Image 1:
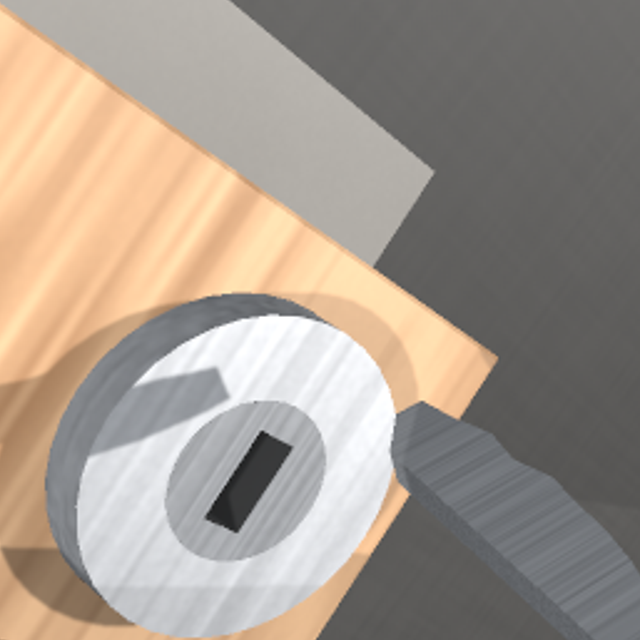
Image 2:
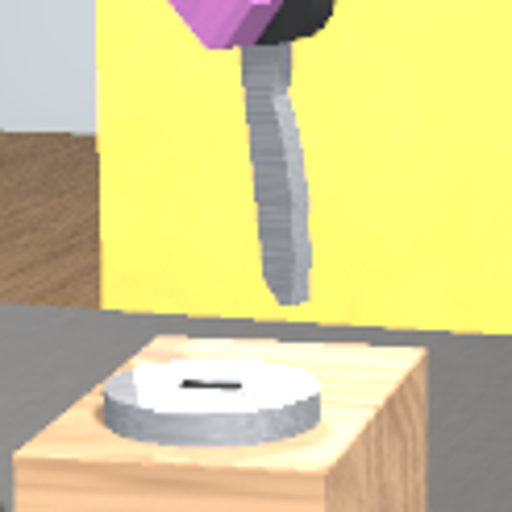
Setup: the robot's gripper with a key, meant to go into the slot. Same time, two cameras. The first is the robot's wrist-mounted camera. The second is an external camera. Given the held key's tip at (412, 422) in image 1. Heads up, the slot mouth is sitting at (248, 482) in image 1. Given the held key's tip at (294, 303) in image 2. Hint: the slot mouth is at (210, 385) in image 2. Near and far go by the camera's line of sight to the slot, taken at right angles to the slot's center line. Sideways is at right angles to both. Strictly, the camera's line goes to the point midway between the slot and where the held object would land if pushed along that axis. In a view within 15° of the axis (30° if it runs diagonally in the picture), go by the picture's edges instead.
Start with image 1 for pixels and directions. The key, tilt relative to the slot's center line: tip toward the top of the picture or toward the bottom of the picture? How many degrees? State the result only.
6° up

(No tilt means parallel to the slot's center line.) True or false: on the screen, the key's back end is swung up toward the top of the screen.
False

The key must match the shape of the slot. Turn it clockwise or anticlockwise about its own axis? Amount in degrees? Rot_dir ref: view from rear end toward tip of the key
34° anticlockwise

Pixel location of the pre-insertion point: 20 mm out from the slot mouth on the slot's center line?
(414, 611)

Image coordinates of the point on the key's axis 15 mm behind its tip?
(540, 535)

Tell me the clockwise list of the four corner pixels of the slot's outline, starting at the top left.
(260, 429), (293, 447), (237, 533), (202, 518)

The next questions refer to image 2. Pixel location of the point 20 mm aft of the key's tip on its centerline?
(277, 137)

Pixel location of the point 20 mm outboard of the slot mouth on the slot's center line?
(208, 223)

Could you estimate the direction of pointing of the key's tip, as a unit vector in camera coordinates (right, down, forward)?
[0.14, 0.97, 0.20]

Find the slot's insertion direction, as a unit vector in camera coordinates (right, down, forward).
[0.05, 0.97, 0.24]

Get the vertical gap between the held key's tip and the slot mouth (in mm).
10.6

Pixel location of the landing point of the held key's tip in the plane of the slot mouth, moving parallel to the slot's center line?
(294, 389)

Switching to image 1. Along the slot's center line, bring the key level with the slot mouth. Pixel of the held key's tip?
(325, 363)
